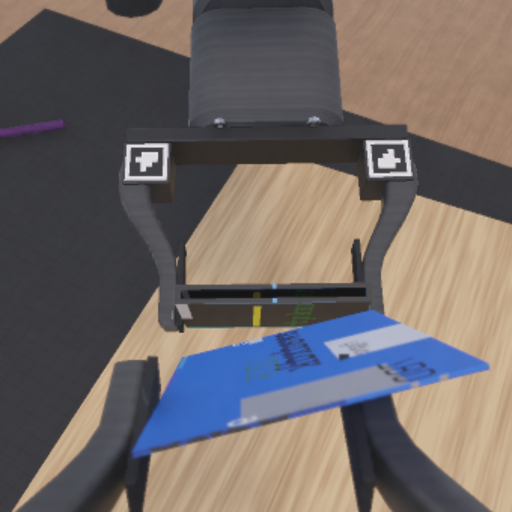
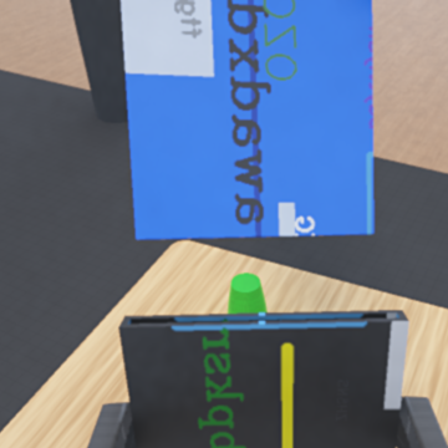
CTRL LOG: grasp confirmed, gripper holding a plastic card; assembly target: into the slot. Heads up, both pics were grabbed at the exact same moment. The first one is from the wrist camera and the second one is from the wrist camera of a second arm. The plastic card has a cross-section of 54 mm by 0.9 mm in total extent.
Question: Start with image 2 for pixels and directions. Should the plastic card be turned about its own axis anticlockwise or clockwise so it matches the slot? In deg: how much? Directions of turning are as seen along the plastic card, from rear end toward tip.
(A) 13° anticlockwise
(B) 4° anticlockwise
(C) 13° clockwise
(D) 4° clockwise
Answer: C
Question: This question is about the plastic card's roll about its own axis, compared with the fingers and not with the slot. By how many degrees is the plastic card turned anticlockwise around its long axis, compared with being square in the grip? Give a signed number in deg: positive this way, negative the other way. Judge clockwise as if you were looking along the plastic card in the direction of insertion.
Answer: 13
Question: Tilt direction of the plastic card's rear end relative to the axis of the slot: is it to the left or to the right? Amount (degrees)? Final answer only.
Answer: 1° left
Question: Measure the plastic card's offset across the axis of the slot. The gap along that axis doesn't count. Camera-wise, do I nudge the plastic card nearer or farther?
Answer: nearer
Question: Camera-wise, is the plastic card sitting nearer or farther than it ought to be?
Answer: farther
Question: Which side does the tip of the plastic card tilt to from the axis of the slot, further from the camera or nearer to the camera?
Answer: Nearer
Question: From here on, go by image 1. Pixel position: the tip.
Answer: (277, 335)
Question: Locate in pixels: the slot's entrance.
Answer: (273, 293)
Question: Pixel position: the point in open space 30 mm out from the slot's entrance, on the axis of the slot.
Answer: (277, 264)
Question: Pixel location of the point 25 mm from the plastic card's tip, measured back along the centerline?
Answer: (283, 348)
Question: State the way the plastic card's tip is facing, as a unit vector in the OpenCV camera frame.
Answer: [0.00, -0.06, 1.00]
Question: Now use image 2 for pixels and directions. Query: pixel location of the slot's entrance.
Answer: (263, 318)
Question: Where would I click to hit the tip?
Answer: (260, 236)
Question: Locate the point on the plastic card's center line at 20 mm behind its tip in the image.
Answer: (257, 143)
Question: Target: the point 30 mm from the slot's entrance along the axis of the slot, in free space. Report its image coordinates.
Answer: (260, 169)
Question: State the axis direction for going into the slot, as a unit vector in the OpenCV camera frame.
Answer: [0.02, 0.90, 0.43]
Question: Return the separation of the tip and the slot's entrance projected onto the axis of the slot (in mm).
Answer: 13
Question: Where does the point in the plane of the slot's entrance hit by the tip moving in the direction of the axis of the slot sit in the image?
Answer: (261, 291)
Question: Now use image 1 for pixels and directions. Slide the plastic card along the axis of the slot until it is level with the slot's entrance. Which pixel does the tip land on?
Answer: (275, 343)
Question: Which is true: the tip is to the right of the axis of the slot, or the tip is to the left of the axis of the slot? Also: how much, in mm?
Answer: 0 mm
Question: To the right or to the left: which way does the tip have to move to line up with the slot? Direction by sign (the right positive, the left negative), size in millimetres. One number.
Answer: 0
